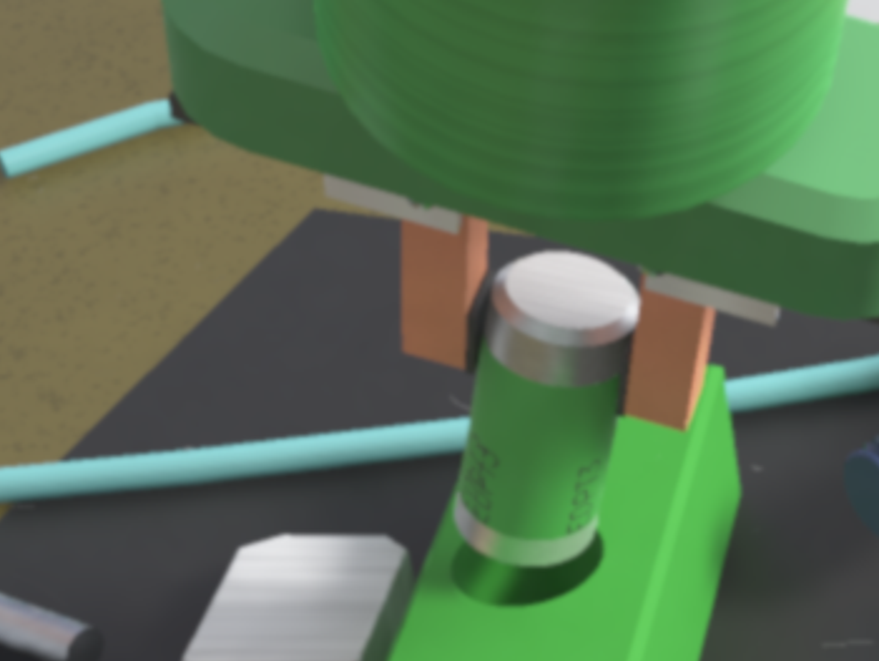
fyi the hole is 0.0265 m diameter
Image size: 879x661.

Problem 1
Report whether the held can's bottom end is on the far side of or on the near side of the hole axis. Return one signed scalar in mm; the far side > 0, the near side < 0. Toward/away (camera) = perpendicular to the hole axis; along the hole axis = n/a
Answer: 1

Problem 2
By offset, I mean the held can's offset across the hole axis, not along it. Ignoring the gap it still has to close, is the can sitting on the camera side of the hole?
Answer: No

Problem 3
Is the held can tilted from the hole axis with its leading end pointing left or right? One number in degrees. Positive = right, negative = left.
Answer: -16

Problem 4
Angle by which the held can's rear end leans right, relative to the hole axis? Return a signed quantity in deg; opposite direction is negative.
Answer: 16

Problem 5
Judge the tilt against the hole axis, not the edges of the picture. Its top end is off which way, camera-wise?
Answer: Toward the camera.

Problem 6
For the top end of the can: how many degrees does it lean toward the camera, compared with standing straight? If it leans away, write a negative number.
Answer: +8°

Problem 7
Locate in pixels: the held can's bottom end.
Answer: (523, 526)

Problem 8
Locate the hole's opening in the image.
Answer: (528, 558)

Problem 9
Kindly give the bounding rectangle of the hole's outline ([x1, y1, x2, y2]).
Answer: [451, 511, 604, 606]

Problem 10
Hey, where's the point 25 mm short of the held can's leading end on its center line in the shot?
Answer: (544, 417)

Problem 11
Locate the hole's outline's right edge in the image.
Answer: (603, 542)

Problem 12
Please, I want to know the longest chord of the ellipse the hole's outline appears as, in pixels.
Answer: 156

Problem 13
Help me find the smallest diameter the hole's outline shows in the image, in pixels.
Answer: 92

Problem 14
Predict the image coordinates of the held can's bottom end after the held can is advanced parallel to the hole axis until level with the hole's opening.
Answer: (529, 553)

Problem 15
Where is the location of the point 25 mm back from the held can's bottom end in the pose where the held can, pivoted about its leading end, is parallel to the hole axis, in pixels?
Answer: (500, 409)
